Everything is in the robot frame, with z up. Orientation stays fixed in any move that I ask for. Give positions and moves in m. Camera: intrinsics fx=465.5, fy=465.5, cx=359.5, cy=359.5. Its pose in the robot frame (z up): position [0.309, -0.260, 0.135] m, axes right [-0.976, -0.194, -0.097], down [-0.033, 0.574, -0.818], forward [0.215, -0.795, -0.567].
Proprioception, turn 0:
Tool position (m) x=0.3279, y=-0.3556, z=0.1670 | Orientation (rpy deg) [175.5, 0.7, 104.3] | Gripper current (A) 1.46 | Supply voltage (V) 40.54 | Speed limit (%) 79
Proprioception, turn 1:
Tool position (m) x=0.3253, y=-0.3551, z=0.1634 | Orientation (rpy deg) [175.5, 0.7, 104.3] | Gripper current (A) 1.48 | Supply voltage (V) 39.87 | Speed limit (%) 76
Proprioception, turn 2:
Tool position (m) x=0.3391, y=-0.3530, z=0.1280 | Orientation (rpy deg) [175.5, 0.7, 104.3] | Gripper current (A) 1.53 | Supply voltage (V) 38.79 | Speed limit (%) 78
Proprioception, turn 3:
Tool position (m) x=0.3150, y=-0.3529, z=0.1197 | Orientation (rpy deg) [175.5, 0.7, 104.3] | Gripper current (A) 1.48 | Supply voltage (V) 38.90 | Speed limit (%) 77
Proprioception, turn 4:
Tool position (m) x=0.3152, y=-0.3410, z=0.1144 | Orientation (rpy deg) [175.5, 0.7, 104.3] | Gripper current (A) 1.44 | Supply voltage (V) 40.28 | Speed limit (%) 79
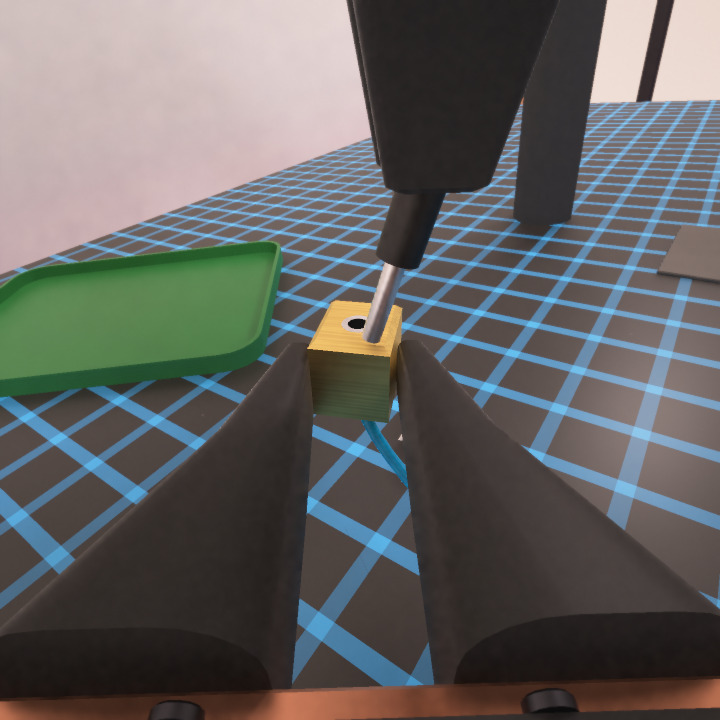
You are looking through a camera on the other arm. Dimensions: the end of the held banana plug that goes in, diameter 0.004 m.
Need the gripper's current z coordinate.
0.1144 m
